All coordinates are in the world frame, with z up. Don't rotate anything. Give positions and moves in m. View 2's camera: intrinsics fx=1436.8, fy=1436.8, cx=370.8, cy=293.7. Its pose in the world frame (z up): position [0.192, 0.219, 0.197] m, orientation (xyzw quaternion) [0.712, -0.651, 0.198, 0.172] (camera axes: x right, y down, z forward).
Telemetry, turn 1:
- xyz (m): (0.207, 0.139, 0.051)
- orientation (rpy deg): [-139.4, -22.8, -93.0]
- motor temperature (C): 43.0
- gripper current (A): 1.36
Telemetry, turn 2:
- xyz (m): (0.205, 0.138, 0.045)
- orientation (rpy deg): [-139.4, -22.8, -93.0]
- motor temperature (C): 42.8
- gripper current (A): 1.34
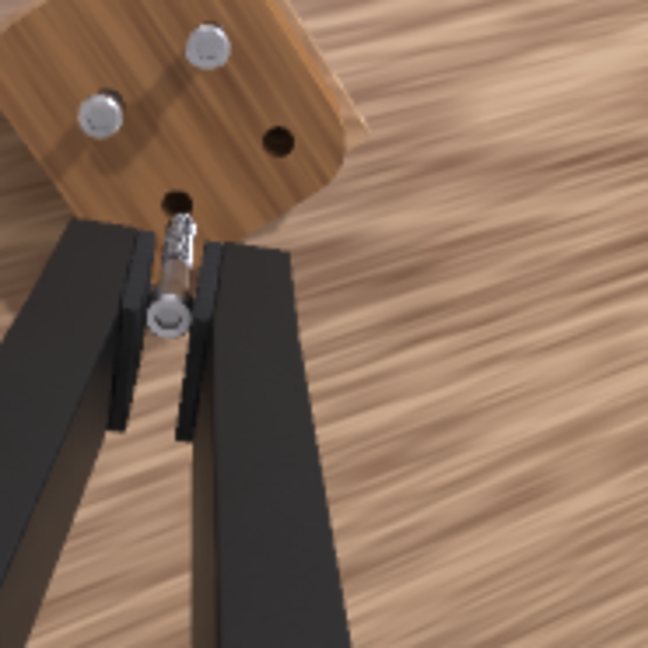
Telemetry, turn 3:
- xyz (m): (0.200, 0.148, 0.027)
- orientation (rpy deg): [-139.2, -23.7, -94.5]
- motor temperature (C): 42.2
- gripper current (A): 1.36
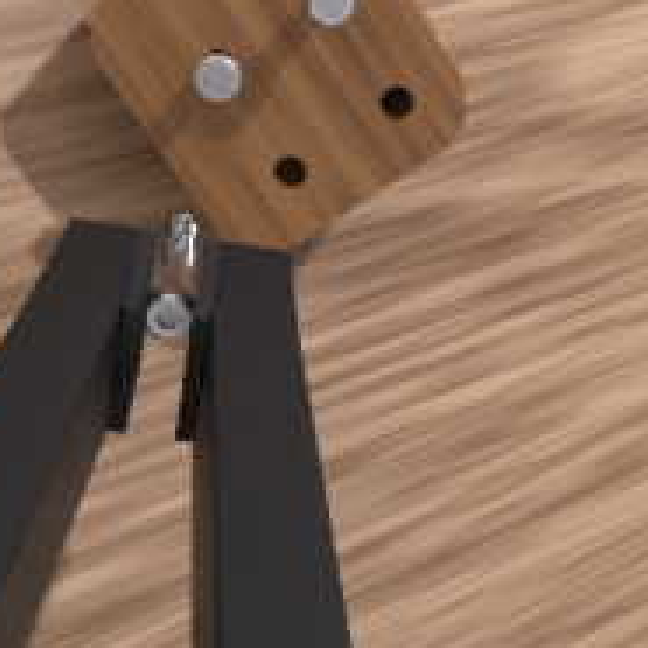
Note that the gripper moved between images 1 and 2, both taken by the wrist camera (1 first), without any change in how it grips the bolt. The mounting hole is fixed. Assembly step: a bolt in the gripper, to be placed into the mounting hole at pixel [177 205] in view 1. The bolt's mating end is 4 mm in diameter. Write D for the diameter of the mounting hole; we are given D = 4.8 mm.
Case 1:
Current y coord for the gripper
0.148

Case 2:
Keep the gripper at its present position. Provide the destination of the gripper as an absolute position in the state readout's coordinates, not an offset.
(0.200, 0.148, 0.027)
